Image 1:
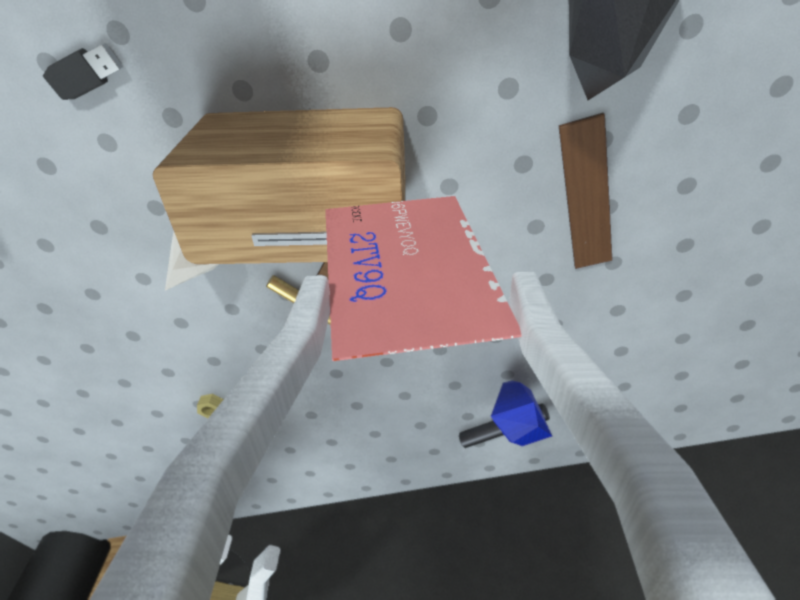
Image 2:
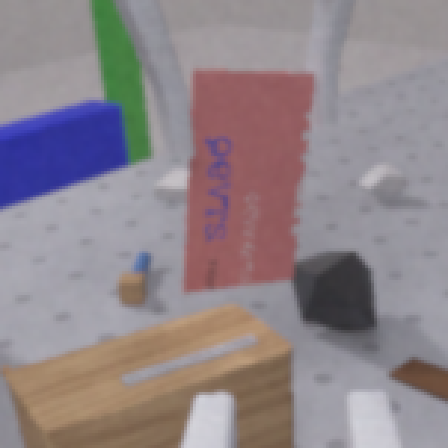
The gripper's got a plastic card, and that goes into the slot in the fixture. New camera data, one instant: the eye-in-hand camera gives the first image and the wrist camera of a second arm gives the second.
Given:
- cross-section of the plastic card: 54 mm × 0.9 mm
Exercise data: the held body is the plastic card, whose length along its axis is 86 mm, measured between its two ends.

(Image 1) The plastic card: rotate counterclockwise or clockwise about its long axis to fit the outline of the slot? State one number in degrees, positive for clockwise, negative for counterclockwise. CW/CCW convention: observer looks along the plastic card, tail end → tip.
0
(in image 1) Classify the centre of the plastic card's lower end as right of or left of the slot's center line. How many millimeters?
Right, 29 mm
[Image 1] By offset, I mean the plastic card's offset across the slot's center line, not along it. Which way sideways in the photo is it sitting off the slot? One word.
right
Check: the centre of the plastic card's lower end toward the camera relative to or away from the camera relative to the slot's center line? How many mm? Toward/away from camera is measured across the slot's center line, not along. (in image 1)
Toward, 33 mm
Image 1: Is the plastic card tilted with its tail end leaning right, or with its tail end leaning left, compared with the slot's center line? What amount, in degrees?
Right, 9 deg
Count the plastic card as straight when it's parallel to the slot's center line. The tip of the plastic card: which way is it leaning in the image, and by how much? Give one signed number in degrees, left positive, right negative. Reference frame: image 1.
9°
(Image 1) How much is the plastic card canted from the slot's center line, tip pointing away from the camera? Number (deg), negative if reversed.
3
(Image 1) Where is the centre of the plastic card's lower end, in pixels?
(390, 203)
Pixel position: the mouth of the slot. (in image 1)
(315, 239)
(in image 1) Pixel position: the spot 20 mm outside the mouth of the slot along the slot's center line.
(308, 264)
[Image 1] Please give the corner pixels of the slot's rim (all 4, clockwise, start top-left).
(259, 239), (370, 237), (371, 239), (260, 241)
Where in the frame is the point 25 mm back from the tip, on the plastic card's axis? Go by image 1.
(399, 234)
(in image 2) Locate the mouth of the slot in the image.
(191, 358)
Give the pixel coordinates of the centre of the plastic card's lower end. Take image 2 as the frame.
(239, 286)
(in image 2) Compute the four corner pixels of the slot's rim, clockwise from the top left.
(130, 377), (246, 339), (248, 340), (131, 378)
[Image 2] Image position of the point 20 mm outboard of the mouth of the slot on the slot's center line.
(186, 313)
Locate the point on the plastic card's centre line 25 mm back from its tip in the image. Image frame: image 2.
(244, 229)
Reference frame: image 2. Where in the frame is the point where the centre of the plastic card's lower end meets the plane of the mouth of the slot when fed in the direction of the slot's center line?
(240, 310)
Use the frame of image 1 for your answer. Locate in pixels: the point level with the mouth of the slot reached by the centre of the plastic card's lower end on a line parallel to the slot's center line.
(391, 189)
